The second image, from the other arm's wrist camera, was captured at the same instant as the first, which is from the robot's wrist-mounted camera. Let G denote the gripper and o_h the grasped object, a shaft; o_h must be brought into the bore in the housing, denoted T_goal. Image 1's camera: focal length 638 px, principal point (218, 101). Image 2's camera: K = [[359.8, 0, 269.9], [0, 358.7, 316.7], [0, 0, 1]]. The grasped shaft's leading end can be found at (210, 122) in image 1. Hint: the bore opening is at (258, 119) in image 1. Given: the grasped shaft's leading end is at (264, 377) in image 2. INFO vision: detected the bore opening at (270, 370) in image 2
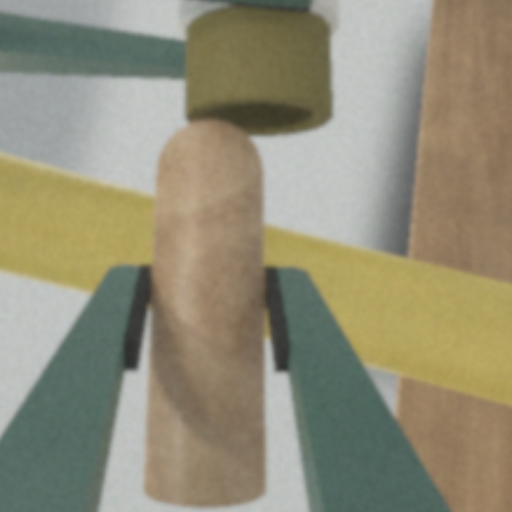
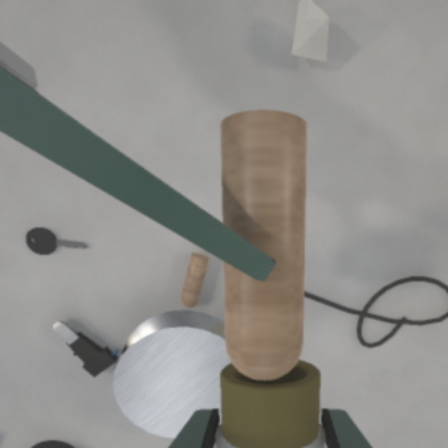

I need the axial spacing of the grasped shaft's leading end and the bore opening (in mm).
0.8 mm

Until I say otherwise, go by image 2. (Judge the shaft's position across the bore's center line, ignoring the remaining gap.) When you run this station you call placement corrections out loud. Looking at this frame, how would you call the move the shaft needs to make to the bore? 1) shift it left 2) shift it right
2

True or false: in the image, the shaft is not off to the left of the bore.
False

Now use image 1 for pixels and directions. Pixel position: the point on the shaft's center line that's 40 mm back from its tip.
(206, 408)

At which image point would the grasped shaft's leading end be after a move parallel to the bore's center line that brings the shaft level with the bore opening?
(210, 117)

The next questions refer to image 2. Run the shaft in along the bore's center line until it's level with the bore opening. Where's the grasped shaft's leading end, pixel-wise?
(264, 381)

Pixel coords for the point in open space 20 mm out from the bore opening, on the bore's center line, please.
(270, 284)

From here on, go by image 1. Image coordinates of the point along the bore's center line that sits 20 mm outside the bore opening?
(259, 252)

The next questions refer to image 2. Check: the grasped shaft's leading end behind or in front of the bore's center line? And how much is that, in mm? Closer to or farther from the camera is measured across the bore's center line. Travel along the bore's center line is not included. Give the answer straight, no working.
in front, 7.4 mm

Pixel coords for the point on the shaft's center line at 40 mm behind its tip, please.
(263, 179)
